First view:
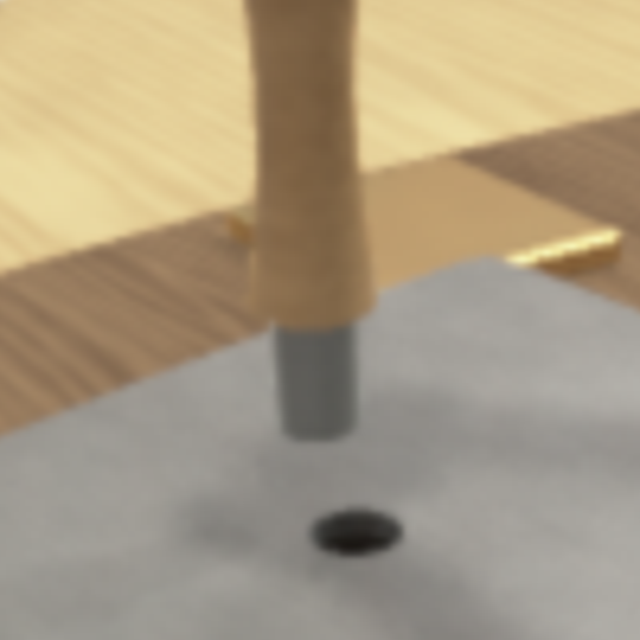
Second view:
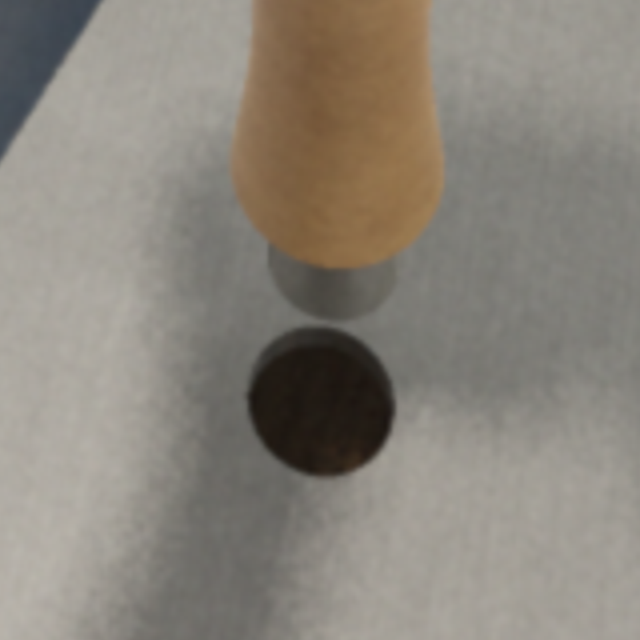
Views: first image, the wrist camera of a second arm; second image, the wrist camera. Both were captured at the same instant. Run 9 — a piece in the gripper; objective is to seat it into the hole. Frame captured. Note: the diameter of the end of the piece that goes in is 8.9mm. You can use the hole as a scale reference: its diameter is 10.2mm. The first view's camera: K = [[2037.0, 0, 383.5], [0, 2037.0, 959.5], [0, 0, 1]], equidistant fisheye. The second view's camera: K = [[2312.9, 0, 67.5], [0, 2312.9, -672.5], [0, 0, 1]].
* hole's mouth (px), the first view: (356, 532)
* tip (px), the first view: (318, 422)
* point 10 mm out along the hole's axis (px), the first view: (353, 449)
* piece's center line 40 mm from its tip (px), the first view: (303, 66)
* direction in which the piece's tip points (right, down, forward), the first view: [0.02, 0.70, 0.71]
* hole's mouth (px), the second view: (321, 399)
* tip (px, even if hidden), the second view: (333, 256)
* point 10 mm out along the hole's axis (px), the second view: (329, 338)
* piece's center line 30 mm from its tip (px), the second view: (339, 45)
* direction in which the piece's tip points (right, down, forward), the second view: [0.07, 0.69, 0.72]
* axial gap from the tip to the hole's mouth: 11.8 mm
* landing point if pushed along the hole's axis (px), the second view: (323, 331)
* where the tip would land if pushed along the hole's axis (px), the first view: (322, 519)
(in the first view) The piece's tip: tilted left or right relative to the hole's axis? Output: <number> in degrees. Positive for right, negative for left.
0
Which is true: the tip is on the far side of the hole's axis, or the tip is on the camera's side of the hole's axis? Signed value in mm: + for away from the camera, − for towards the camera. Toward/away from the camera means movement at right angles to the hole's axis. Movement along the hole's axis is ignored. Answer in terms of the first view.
3.2
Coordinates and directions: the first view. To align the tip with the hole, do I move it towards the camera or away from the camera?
towards
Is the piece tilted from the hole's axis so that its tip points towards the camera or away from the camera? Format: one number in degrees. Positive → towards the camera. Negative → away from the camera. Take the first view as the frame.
-4
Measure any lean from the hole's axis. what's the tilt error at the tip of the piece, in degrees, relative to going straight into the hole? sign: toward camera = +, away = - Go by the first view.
-4°
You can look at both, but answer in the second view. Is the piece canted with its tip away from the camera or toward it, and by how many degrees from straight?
Tip away from the camera, 3°
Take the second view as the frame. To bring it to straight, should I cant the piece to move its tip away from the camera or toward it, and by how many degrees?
Tip toward the camera, 3°
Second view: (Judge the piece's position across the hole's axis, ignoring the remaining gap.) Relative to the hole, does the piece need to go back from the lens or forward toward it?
Forward toward the lens, 4.7 mm.
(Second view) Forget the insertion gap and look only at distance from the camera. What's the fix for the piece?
Move it toward the camera.
